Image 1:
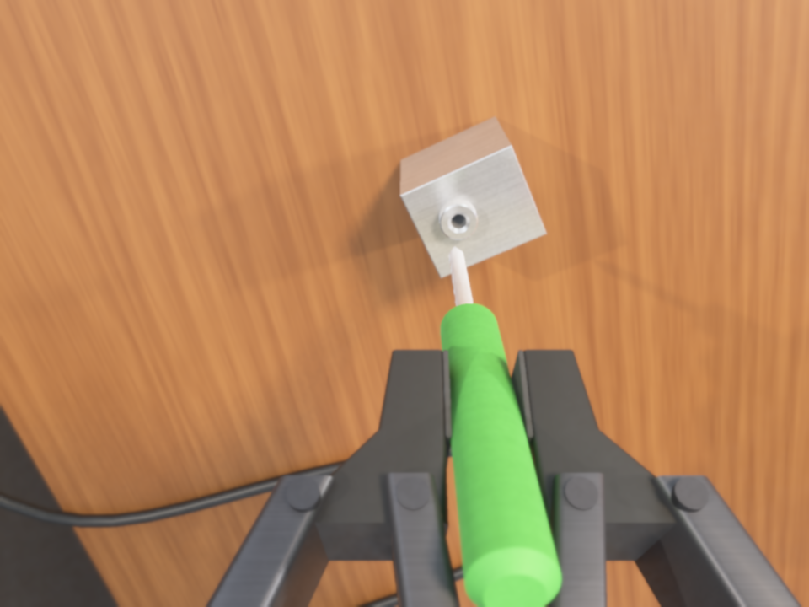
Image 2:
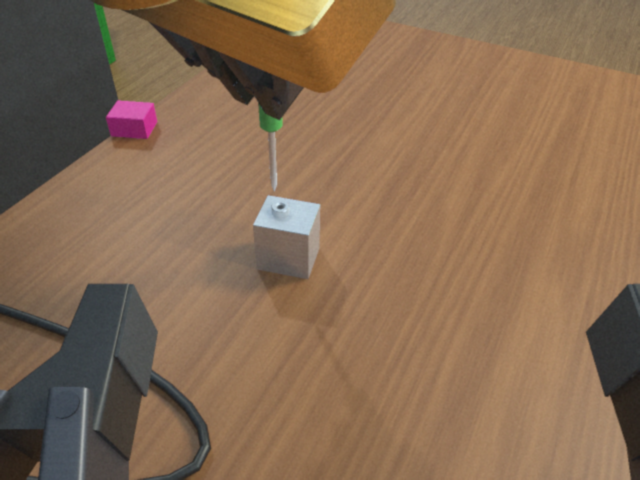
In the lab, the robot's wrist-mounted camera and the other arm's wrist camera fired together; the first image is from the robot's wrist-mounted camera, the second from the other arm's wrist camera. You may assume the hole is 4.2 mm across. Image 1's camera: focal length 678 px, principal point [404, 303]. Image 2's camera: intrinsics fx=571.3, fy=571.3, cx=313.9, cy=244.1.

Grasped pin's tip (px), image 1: [454, 247]
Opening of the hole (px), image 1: [458, 222]
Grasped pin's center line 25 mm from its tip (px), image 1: [462, 291]
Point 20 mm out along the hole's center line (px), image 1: [464, 252]
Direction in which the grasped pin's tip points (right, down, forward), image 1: [0.00, -0.46, 0.89]
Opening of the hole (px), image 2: [280, 205]
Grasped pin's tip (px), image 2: [274, 191]
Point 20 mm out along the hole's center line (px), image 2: [279, 177]
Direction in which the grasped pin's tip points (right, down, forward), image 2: [-0.01, 0.72, 0.70]
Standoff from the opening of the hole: 11.2 mm
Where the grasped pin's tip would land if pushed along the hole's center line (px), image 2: [275, 206]
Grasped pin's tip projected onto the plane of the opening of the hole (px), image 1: [451, 231]
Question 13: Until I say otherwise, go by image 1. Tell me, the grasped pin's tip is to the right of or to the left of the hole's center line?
Left
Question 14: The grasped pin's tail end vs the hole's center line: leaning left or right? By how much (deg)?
0°
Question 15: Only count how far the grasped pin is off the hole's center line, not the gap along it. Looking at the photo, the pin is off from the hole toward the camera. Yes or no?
No
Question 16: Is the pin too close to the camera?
No.
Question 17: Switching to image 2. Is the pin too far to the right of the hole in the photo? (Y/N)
N
